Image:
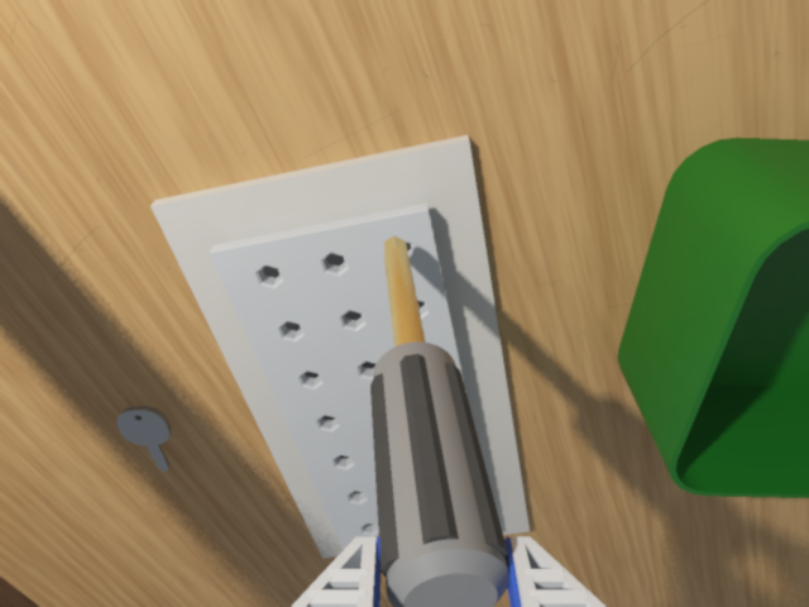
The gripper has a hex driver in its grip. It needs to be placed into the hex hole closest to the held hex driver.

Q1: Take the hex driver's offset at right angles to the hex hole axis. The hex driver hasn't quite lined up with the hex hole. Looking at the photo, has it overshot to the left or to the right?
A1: It has overshot to the left.
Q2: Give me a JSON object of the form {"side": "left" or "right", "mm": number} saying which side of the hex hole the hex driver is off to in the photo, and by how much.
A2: {"side": "left", "mm": 3}
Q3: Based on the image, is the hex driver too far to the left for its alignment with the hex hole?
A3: Yes
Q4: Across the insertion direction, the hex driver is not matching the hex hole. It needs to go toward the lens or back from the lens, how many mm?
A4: Back from the lens, 9 mm.
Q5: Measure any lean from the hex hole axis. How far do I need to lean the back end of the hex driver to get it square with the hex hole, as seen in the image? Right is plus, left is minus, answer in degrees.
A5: -5°
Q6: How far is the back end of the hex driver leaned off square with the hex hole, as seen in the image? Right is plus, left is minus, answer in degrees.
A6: 5°
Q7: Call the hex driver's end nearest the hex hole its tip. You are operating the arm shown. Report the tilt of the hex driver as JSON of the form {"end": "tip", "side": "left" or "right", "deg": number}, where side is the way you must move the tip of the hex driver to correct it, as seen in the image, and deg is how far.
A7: {"end": "tip", "side": "right", "deg": 5}
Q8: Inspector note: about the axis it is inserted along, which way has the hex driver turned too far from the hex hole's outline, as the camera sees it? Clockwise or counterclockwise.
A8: clockwise
